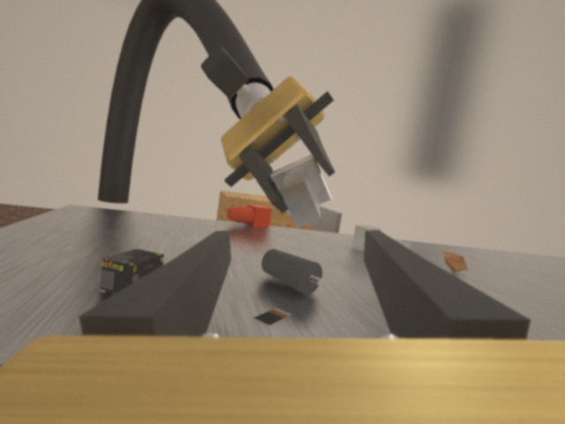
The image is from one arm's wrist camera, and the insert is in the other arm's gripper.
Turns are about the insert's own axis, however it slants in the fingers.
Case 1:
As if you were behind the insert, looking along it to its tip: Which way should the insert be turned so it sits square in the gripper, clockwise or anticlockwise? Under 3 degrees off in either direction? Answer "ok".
clockwise

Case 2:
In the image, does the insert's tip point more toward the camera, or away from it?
toward
